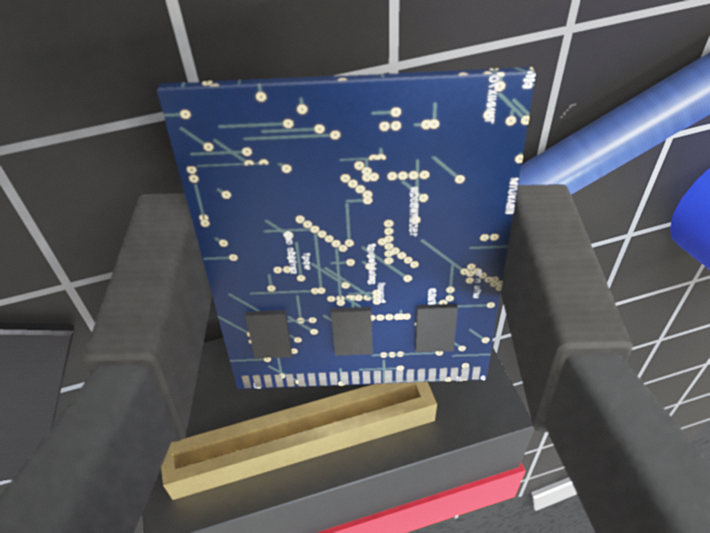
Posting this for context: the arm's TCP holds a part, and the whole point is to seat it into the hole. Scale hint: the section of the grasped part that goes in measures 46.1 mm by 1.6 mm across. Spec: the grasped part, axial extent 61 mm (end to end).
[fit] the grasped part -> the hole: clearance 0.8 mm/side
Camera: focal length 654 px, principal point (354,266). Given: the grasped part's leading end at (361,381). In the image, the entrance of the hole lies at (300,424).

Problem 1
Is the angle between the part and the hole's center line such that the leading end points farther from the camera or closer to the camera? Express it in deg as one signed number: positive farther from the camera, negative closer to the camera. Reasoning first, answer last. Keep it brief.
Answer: Leading end at (361,381)
50 mm back along its center line: (349,153)
If it were straight, that would be at (353,182)
The difference has a component of 30.9 px farther from the camera
At about 5.16 px/mm, that's 30.9 / 5.16 = 6.0 mm
Its back end leans asin(6.0 / 50) = 7° that way, so its leading end points closer to the camera
Final answer: -7
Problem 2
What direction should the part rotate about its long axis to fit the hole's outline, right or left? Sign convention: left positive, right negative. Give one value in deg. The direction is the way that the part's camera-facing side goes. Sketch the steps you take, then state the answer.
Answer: Across its leading end, its midline runs from (240,385) to (483,376)
Matched to the hole, that would run from (241,413) to (473,350)
So it's rolled about 16° left
Final answer: -16
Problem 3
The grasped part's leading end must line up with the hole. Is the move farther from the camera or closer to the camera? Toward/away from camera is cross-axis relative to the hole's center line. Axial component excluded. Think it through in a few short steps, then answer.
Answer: Leading end at (361,381), hole at (300,424)
Gap along the axis ≈ 6.7 mm
Pushed straight in, it lands at (362,398)
Its miss has a component of 17.5 px farther from the camera
Scale that way ≈ 4.74 px/mm
Offset = 17.5 / 4.74 = 3.7 mm
Final answer: closer
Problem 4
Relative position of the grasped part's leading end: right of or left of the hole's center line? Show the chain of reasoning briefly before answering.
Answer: Leading end at (361,381), hole at (300,424)
Gap along the axis ≈ 6.7 mm
Pushed straight in, it lands at (362,398)
Its miss has a component of 64.9 px right
Scale that way ≈ 5.24 px/mm
Offset = 64.9 / 5.24 = 12.4 mm
Final answer: right
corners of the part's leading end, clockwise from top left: (240,382), (482,373), (484,380), (239,389)
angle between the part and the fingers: 91°
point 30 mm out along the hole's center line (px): (281,335)
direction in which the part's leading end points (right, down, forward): [0.04, 0.73, 0.68]
